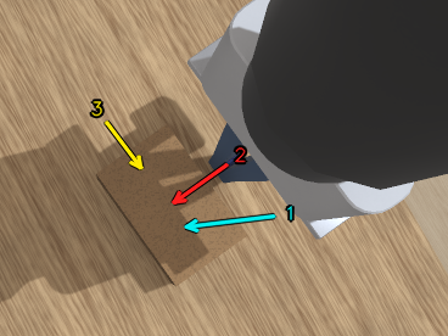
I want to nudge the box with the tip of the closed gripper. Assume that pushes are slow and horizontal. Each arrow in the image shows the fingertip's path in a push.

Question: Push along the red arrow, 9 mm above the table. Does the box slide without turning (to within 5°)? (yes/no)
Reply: yes
